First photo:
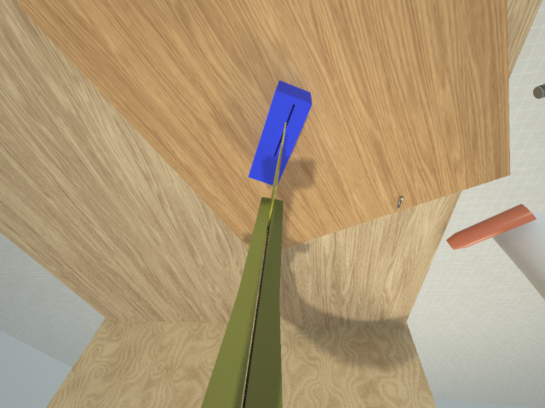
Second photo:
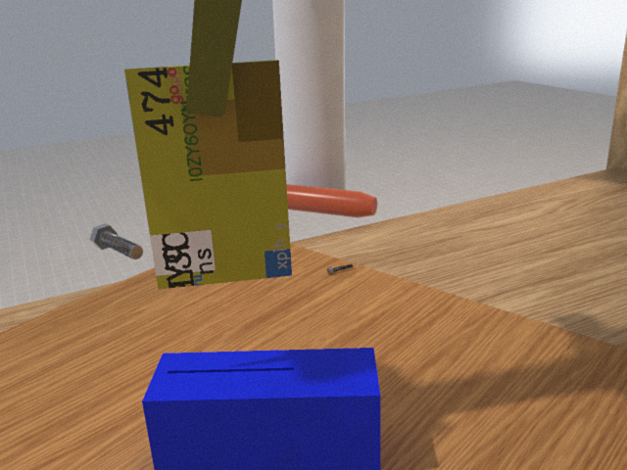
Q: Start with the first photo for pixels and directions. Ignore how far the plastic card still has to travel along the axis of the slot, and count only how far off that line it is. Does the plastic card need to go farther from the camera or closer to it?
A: Closer to the camera, by 2.2 mm.
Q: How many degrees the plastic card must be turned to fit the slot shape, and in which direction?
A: 9° clockwise
